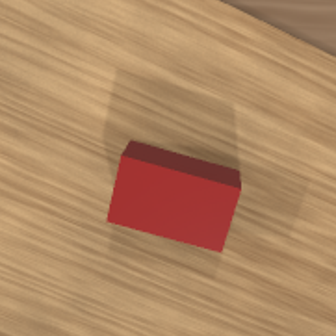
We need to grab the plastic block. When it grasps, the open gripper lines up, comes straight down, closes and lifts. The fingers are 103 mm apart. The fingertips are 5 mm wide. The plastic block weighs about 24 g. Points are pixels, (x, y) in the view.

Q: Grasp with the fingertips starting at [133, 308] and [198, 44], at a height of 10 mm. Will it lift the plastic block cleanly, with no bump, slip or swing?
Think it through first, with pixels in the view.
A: Way in: clear.
The fingers overlap it by 15 mm from their tips.
Width at the pads: 24 mm
Once gripped, the pads press on it head-on.
Weight: about 24 g
Center of mass: [175, 195], 5 mm horizontally from the middle of where it's gripped
The pads can hold that.
Answer: Yes.
